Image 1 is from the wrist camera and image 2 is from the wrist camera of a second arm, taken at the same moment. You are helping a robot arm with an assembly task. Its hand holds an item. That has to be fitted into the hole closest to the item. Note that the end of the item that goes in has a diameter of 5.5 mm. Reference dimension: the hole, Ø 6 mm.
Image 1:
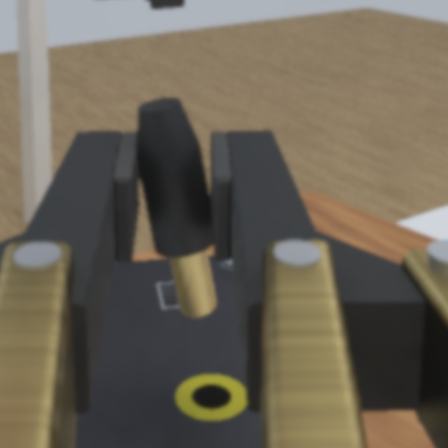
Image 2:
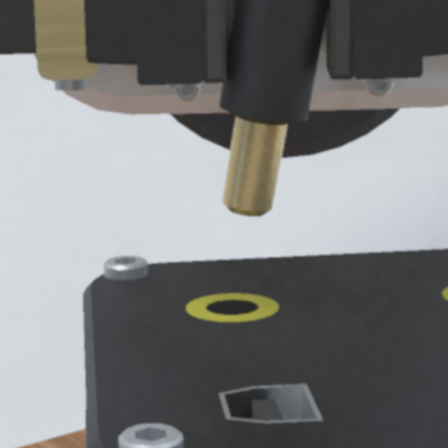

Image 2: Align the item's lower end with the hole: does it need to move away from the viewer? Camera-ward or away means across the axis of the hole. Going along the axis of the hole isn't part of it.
Yes

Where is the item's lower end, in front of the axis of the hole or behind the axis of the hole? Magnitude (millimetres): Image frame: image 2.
In front, 2.9 mm

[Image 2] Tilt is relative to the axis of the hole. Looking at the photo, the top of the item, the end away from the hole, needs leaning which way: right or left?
left

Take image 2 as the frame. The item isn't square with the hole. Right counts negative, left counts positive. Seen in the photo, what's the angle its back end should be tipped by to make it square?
10°
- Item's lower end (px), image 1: (199, 311)
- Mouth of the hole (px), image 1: (211, 396)
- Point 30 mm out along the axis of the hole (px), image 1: (211, 201)
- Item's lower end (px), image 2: (245, 211)
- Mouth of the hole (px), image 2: (232, 307)
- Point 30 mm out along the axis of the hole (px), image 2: (228, 39)
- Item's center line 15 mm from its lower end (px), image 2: (269, 74)
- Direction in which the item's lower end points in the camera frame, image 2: [-0.12, 0.93, 0.33]
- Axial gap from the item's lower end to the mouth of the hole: 11.8 mm
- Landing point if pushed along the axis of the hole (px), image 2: (246, 315)
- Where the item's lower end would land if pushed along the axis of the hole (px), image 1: (199, 384)

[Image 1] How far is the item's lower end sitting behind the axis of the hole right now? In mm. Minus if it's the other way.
2.8

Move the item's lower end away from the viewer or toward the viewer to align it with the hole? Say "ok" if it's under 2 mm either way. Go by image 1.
Toward
